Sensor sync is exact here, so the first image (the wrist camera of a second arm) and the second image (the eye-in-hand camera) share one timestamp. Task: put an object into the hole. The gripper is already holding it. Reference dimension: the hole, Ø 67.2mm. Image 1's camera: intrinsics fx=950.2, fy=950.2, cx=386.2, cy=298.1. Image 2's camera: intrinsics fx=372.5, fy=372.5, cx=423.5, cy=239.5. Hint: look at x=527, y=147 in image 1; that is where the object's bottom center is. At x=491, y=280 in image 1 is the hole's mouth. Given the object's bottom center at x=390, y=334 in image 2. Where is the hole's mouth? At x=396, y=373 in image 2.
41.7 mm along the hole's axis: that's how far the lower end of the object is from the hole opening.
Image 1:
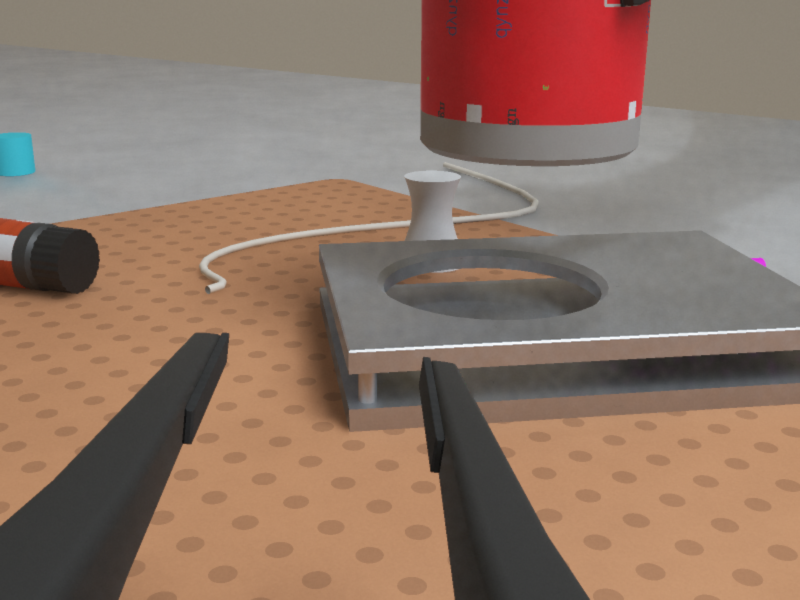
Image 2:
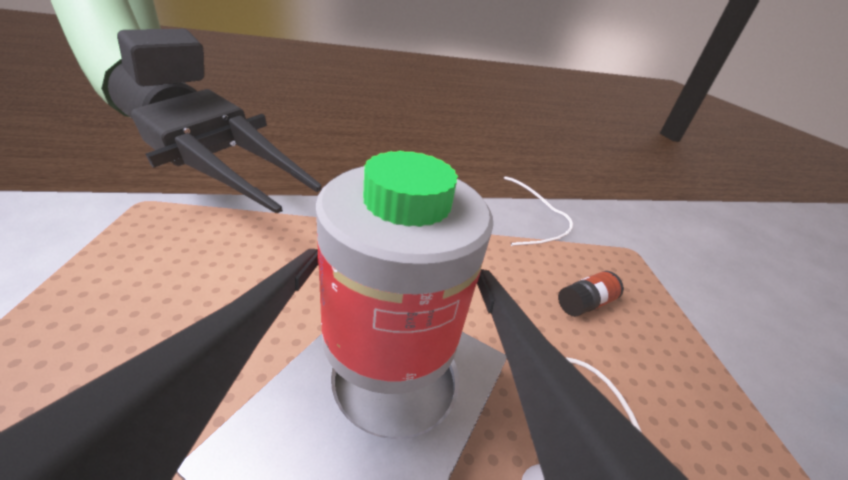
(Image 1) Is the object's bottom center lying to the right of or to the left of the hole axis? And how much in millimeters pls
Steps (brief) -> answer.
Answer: Bottom at x=527, y=147, hole at x=491, y=280
Gap along the axis ≈ 41.7 mm
Pushed straight in, it lands at x=520, y=280
Its miss has a component of 29.0 px to the right
Scale that way ≈ 3.25 px/mm
Offset = 29.0 / 3.25 = 8.9 mm
Answer: 8.9 mm right
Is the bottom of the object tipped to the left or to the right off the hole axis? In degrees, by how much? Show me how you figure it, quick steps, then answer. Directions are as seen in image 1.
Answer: Bottom at x=527, y=147
30 mm back along its center line: x=532, y=42
If it were straight, that would be at x=532, y=42
The difference has a component of 0.2 px to the left
At about 3.54 px/mm, that's 0.2 / 3.54 = 0.1 mm
Its top leans asin(0.1 / 30) = 0° that way
Answer: 0°
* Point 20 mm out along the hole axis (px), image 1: x=494, y=217
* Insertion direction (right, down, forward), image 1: [0.00, 0.95, 0.33]
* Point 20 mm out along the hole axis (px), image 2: x=399, y=351
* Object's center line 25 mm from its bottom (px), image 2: x=395, y=297
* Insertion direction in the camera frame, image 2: [-0.13, 0.79, 0.59]
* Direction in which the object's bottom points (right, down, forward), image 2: [-0.13, 0.79, 0.59]
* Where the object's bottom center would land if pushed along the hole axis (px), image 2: x=384, y=383
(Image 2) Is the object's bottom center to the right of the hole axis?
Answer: No
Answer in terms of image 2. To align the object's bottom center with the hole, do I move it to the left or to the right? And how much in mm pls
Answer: 5.6 mm right
